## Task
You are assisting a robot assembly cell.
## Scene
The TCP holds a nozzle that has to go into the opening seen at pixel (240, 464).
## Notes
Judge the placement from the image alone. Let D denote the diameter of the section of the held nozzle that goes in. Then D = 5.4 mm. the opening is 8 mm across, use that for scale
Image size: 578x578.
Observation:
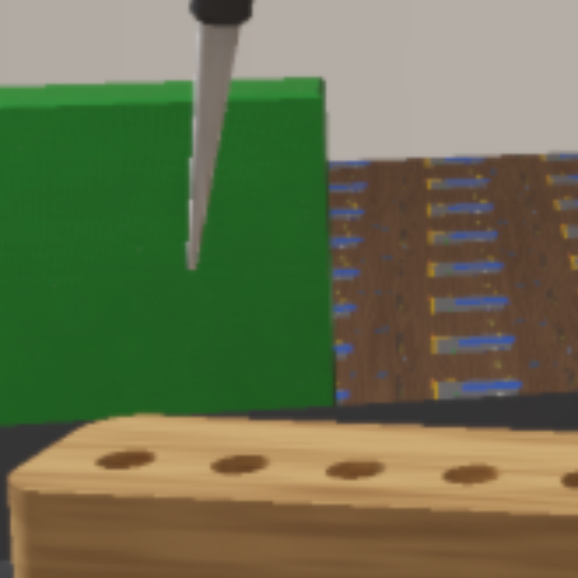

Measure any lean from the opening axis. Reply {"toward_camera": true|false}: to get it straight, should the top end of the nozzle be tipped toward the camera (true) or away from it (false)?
{"toward_camera": false}
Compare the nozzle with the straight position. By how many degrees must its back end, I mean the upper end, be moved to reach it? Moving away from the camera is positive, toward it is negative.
+5°
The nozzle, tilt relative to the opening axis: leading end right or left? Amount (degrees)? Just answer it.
left, 8°
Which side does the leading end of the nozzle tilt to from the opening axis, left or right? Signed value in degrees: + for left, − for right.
8
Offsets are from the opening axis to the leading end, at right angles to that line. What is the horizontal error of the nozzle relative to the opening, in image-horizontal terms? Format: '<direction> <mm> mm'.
left 5.1 mm
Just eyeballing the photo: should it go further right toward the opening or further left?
It should go further right.
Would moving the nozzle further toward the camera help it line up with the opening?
No
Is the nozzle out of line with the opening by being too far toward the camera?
Yes
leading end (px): [191, 268]
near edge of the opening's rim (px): [241, 473]
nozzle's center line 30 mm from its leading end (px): [216, 46]
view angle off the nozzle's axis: 71°
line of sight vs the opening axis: 72°
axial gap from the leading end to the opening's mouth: 28.7 mm
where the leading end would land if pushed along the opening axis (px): [201, 479]
